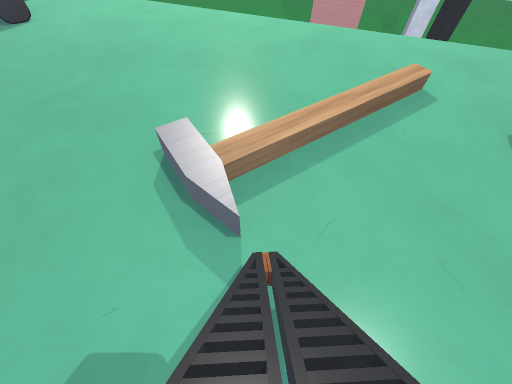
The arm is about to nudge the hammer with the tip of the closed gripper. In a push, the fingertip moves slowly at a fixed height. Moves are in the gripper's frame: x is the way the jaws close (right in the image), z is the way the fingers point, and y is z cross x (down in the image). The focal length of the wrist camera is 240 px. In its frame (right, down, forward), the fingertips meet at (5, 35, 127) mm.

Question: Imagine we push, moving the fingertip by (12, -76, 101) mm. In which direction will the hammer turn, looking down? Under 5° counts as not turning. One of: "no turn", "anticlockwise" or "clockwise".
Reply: anticlockwise

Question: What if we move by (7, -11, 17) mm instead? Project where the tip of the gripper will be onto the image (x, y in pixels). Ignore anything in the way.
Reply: (273, 226)
